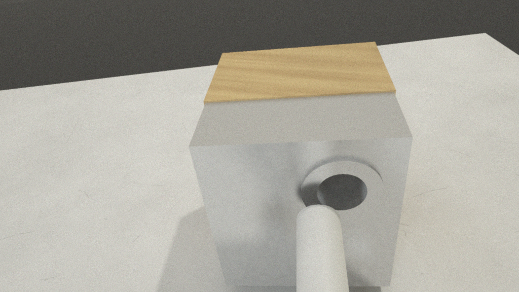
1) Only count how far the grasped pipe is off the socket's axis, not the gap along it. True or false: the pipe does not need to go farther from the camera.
True

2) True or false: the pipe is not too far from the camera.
False

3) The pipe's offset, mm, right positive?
-9 mm
